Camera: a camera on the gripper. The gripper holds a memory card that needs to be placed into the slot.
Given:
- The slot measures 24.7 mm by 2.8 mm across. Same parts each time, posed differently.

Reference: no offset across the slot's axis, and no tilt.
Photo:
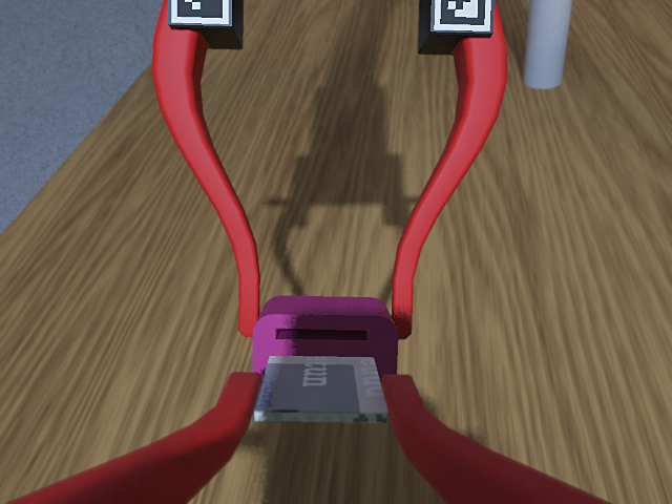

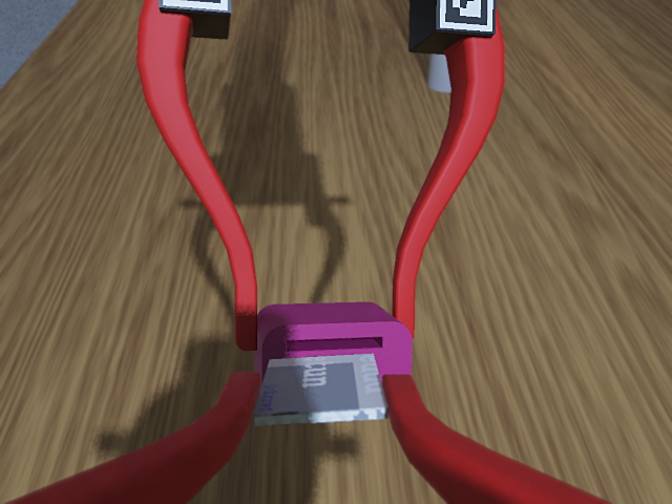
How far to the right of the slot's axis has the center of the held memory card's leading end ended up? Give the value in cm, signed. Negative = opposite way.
-0.60
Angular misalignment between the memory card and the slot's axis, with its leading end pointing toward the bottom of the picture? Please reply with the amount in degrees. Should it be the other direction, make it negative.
0.0
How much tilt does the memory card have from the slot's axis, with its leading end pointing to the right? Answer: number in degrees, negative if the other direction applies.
11.3
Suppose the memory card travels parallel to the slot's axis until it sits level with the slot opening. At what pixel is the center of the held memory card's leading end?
(312, 345)

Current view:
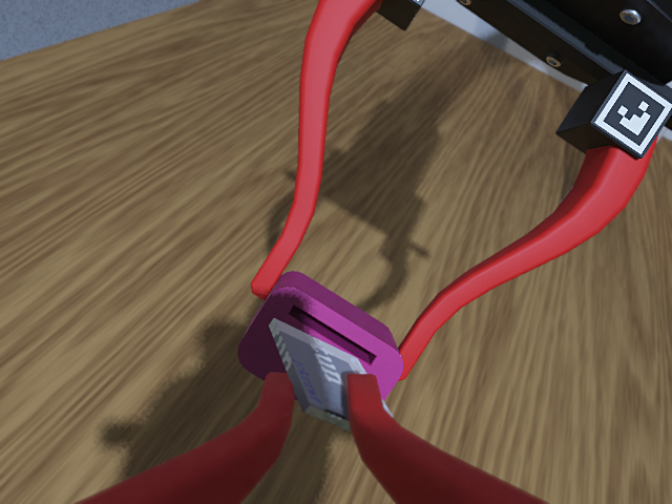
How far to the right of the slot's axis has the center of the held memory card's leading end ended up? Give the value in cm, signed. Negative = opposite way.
-0.43
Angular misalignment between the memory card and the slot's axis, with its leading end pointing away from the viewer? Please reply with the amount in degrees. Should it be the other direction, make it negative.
-14.5
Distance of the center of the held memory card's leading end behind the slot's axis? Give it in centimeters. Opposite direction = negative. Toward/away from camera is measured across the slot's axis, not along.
-0.22
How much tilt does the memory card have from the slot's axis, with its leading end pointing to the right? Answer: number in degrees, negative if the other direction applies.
-15.8
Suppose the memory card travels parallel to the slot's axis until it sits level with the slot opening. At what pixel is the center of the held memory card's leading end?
(315, 327)

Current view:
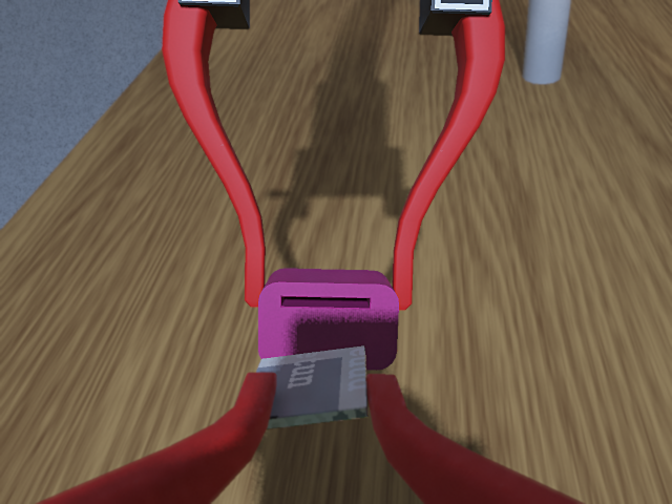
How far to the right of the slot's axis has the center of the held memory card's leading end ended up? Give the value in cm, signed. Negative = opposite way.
-0.28
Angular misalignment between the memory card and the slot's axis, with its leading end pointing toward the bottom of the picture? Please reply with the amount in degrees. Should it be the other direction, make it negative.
-2.8
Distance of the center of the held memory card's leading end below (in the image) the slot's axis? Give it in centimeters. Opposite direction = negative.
0.64
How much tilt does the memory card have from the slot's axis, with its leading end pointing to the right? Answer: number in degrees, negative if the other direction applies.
3.1
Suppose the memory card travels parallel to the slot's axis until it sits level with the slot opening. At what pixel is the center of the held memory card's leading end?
(315, 324)

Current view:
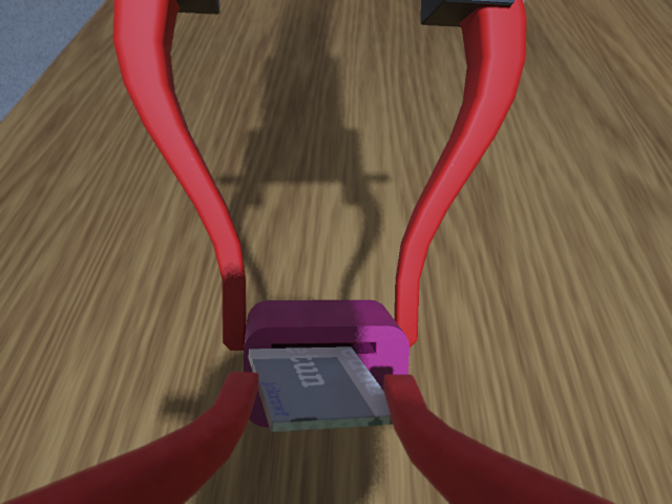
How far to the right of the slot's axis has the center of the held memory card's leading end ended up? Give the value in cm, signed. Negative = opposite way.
-0.55
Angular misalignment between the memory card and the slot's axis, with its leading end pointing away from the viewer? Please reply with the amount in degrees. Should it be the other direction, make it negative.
-5.8
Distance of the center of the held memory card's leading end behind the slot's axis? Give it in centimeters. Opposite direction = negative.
-0.15
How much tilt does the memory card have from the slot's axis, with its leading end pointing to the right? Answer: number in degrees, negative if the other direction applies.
-7.5
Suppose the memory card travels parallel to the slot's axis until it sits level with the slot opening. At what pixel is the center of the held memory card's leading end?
(300, 348)

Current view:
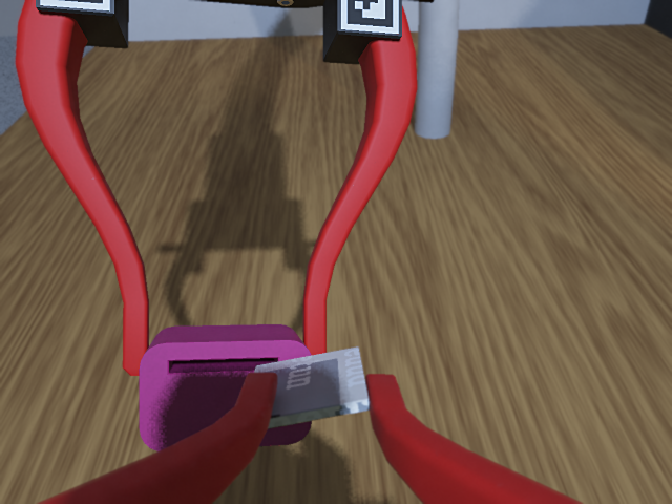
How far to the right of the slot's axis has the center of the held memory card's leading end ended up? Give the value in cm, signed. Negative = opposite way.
1.90
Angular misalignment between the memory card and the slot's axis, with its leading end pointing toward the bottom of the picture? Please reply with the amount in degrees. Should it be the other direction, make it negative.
-5.6
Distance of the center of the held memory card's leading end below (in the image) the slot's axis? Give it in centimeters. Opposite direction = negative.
-0.09
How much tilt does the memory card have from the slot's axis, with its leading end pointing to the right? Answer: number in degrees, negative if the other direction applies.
10.0
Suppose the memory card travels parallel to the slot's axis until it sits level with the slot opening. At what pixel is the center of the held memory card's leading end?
(306, 358)

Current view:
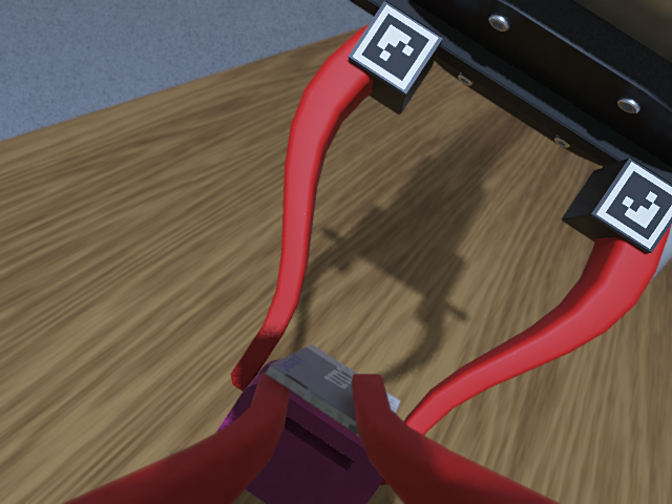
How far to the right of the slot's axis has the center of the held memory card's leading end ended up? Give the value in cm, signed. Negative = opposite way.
0.64
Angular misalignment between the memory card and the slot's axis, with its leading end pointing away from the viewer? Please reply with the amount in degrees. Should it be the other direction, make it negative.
3.4
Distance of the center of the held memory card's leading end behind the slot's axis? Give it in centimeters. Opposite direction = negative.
-1.80
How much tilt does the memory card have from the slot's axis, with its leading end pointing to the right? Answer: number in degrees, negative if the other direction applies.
8.0
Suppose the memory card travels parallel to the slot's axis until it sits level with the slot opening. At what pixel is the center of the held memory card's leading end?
(353, 373)

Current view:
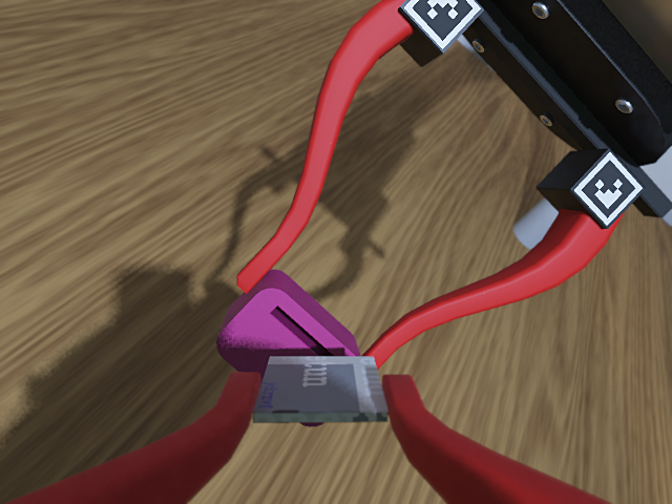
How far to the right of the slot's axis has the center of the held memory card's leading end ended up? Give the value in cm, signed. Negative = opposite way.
0.29
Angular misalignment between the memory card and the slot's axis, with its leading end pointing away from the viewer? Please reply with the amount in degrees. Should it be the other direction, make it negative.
3.3
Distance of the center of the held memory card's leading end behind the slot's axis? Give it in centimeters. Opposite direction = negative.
-0.27
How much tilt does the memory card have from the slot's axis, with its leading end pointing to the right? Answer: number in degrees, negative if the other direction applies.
3.2
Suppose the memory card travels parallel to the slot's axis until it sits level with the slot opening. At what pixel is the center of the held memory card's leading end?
(316, 328)
